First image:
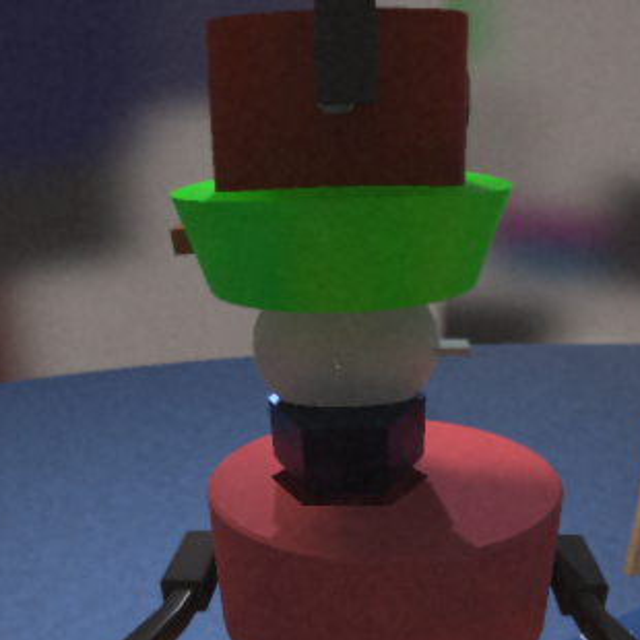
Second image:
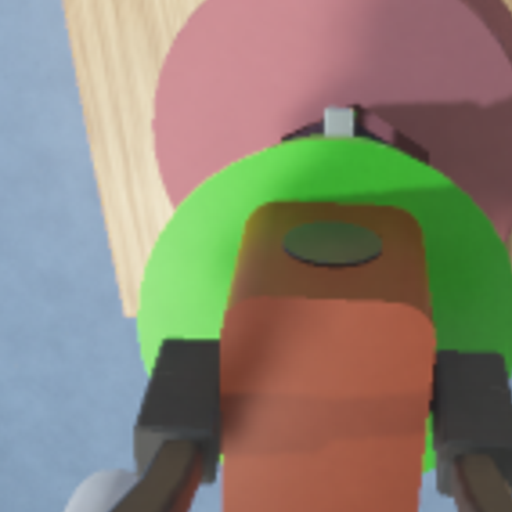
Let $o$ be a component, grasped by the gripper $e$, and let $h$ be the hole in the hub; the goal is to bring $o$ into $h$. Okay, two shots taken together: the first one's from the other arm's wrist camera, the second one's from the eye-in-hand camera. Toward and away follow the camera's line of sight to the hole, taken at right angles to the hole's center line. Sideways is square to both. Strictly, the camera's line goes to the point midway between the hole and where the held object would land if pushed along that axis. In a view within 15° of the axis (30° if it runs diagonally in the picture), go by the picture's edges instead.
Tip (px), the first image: (348, 460)
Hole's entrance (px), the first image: (349, 476)
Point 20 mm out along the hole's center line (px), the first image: (348, 380)
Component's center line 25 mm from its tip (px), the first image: (345, 345)
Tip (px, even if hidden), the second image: (336, 188)
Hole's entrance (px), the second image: (352, 184)
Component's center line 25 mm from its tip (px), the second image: (333, 243)
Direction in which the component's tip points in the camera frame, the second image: [0.02, -0.44, 0.90]
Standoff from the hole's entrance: 2.6 mm
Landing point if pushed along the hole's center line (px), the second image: (339, 183)
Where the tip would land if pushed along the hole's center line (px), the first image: (349, 471)
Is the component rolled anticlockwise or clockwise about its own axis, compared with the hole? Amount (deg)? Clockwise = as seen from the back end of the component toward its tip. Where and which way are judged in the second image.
0°
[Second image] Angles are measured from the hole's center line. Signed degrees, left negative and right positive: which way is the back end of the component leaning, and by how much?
+9°
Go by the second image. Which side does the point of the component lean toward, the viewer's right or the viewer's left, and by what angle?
The viewer's left, 9°
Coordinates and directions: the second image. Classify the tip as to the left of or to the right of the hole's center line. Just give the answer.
Left
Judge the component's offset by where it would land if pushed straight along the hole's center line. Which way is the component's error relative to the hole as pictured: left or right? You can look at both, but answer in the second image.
Left
